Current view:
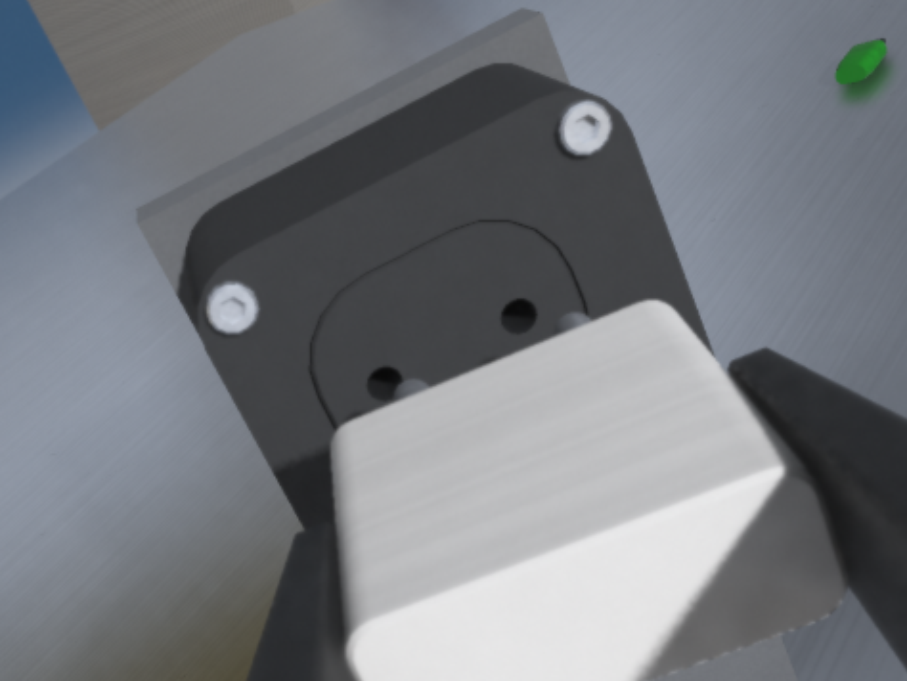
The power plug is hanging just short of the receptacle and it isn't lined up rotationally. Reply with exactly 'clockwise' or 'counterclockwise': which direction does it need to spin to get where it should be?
counterclockwise

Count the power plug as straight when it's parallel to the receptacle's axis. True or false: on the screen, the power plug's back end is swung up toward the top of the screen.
False

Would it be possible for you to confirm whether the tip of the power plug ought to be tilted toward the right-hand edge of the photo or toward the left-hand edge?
It ought to be tilted toward the left-hand edge.

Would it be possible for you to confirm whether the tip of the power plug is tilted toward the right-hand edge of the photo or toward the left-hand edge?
It is tilted toward the right-hand edge.

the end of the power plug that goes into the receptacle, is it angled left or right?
right

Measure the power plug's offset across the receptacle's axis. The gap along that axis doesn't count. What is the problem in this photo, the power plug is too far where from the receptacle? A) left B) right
A

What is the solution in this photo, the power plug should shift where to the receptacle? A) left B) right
B

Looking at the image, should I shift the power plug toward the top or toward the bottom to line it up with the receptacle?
Shift it toward the bottom of the image.

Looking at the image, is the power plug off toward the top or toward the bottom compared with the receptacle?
It's off toward the top of the image.

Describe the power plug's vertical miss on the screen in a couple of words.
Too far up
